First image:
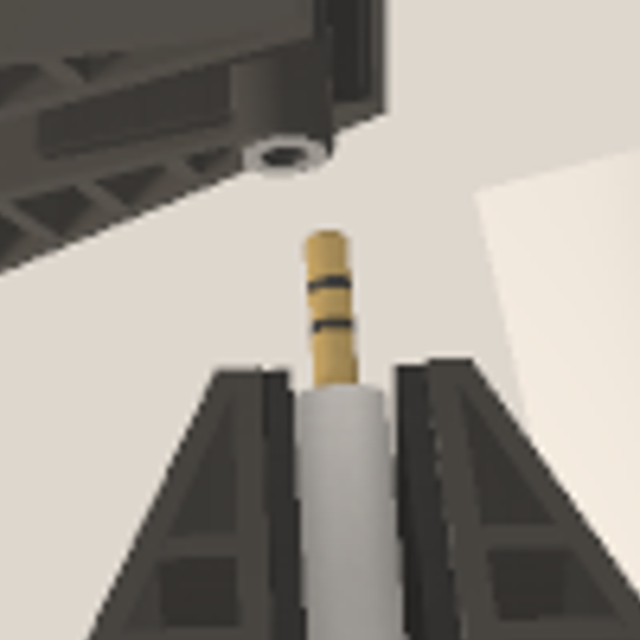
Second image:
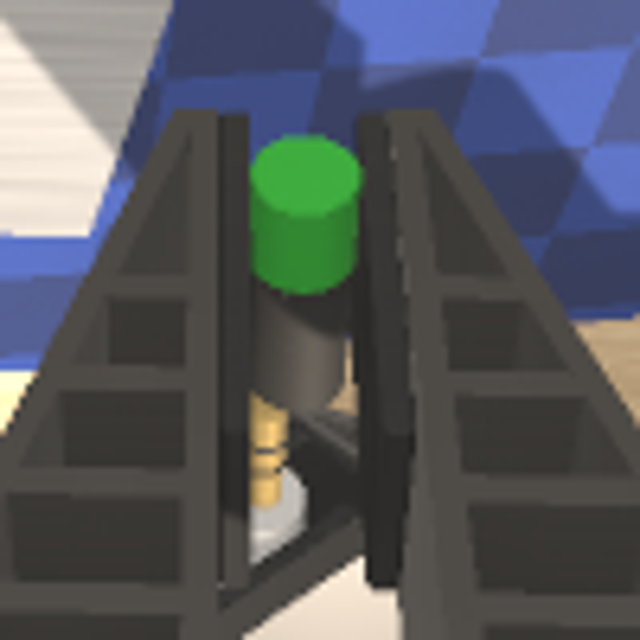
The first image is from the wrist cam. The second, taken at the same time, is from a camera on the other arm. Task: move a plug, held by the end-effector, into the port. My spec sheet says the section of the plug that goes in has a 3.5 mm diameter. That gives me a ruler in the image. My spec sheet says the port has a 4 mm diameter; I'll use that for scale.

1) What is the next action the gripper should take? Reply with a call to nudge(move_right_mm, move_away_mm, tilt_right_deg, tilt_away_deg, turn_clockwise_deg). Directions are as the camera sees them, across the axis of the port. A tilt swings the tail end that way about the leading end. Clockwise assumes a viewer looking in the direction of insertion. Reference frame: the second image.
nudge(2.3, -2.2, 0, -1, 0)
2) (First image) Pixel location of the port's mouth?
[284, 156]
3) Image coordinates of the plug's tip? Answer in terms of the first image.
[325, 235]
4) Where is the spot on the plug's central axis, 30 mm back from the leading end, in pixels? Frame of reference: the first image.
[351, 598]
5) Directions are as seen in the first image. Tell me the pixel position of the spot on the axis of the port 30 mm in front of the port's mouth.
[302, 511]
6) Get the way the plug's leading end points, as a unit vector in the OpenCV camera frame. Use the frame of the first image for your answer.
[-0.02, -0.96, 0.29]
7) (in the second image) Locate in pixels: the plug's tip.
[266, 403]
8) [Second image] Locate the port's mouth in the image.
[295, 376]
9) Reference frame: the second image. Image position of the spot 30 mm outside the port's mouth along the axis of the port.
[285, 575]
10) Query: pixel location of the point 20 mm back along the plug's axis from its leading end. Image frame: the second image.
[261, 532]
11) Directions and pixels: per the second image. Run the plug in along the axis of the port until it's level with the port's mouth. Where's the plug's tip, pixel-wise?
[268, 353]
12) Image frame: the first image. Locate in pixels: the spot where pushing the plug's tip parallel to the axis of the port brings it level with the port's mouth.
[321, 159]
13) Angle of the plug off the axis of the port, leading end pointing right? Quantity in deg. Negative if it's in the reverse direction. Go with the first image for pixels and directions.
-1
